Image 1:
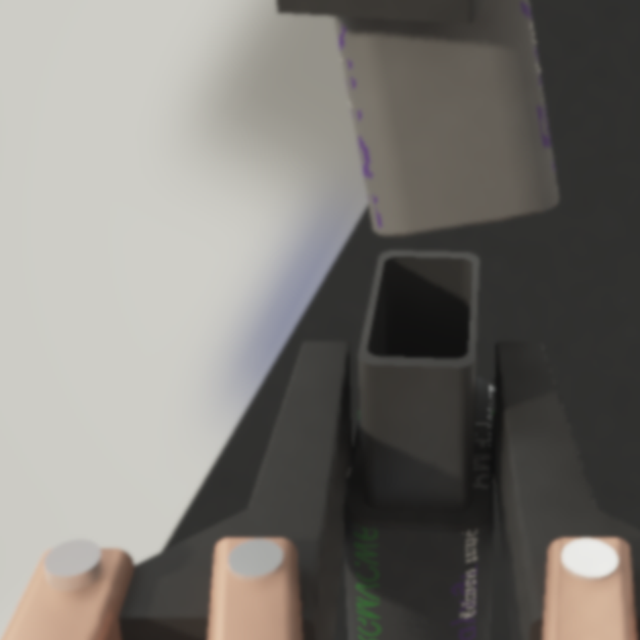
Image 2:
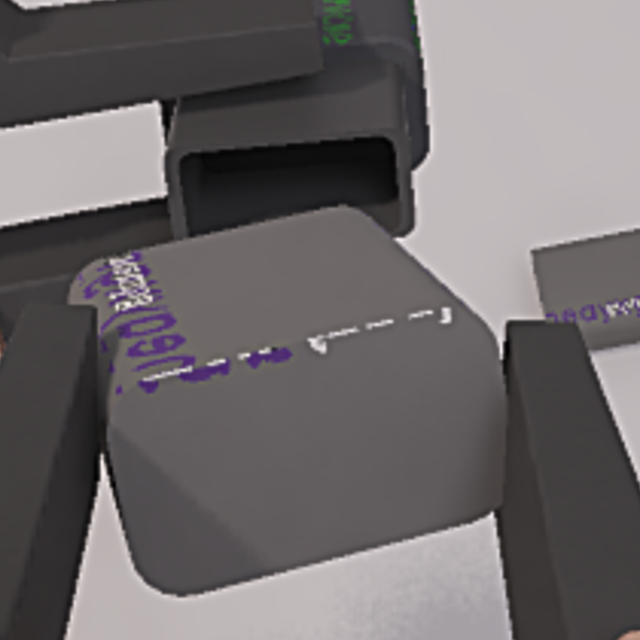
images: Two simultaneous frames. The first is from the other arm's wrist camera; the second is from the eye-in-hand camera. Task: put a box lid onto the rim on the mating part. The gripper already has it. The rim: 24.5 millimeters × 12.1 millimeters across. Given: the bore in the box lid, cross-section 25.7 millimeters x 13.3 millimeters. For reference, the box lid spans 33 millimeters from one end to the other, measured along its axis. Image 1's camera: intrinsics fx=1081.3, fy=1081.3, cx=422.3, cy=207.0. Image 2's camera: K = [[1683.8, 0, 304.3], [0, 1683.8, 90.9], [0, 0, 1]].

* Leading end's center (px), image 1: (467, 196)
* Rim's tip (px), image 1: (423, 303)
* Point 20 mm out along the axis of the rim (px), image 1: (422, 137)
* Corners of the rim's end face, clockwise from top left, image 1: (380, 250), (479, 252), (475, 368), (356, 364)
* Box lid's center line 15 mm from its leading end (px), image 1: (441, 47)
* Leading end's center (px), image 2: (235, 319)
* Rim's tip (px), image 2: (290, 192)
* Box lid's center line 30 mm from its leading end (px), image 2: (308, 436)
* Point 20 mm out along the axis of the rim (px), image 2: (285, 289)
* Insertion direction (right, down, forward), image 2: [0.01, -0.37, 0.93]
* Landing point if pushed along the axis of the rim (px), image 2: (244, 240)
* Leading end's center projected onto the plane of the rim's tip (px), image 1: (465, 330)

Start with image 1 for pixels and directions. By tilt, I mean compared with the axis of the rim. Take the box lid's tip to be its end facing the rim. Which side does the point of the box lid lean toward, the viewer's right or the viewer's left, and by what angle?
The viewer's right, 10°

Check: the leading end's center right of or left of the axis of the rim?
Right

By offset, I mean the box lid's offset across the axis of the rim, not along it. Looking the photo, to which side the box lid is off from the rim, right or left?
Right

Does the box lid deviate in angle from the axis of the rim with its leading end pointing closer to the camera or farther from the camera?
Closer

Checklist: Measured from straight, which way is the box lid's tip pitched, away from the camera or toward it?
The tip is pitched 15° toward the camera.

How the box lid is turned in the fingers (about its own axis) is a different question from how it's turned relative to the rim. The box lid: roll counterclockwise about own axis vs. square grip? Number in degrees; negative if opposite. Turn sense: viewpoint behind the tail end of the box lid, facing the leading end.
12

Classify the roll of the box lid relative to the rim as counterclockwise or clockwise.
Counterclockwise

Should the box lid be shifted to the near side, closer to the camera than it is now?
No
